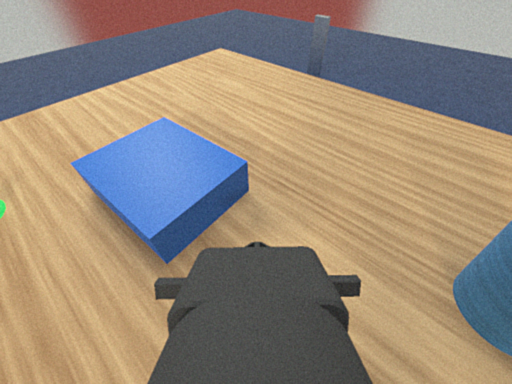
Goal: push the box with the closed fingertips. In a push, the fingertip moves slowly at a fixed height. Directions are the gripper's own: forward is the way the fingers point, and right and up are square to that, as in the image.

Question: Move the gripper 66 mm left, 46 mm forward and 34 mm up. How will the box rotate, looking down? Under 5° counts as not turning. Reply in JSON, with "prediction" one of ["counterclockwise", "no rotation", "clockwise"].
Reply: {"prediction": "no rotation"}

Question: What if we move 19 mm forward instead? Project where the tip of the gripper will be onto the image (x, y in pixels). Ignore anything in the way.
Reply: [256, 233]

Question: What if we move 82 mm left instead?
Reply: [138, 246]

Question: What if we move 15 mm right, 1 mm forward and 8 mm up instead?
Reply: [278, 233]

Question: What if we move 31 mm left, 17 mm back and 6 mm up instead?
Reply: [205, 248]

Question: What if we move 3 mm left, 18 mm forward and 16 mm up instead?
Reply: [252, 215]
